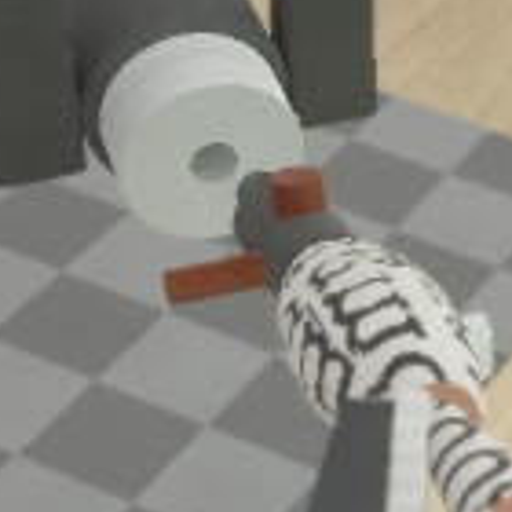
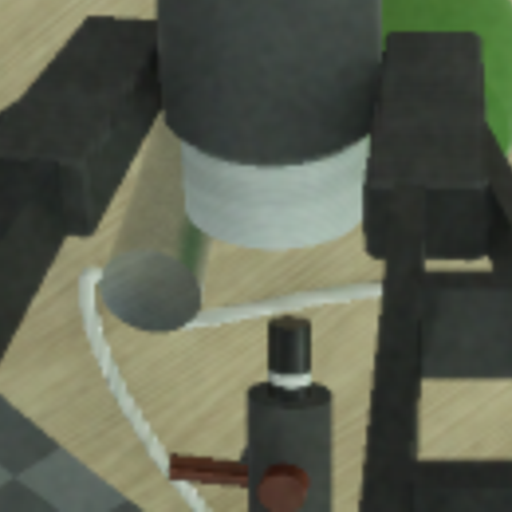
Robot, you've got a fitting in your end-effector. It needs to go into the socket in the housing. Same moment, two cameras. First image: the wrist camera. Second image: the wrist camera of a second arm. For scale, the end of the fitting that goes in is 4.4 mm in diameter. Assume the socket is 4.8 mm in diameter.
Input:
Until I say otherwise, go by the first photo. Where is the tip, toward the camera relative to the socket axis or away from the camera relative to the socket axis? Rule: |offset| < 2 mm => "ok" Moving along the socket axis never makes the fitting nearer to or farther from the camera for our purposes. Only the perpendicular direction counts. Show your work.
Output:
The first photo: tip at (258, 192), socket at (214, 163)
The second photo: tip at (289, 321), socket at (277, 202)
Let g be the gap along the axis, d the offset away from the first photo's camera, and s the offset to the right in the first photo
s ≈ 2.6 mm
In the first photo it looks 4.1 mm out along the axis: 0.62 g + 0.78 d - 0.01 s = 4.1
In the second photo it looks 12.6 mm out along the axis: 0.86 g - 0.45 d + 0.22 s = 12.6
Solving: g = 11.8 mm, d = -4.1 mm
=> Toward
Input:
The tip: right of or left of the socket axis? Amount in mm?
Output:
2.6 mm right
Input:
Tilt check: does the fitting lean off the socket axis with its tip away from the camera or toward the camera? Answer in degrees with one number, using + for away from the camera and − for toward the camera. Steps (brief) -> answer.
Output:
If it were straight, the fitting would be seen about 40° from end-on
It's seen about 23° from end-on
Its rear end leans 40 - 23 = 17° toward the camera, so its tip points away from the camera
=> 17
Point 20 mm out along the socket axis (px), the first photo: (272, 288)
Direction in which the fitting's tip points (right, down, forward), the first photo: [-0.37, -0.38, 0.85]
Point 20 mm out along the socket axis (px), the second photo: (286, 356)
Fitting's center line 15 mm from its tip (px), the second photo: (290, 451)
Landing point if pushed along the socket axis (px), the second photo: (284, 226)
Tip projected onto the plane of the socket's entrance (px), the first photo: (224, 121)
